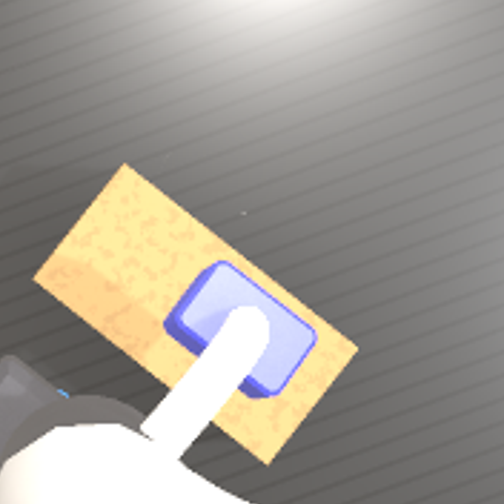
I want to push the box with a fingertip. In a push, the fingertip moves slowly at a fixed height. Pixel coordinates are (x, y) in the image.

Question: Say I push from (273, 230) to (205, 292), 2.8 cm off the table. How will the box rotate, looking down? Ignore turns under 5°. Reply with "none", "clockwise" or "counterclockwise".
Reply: none
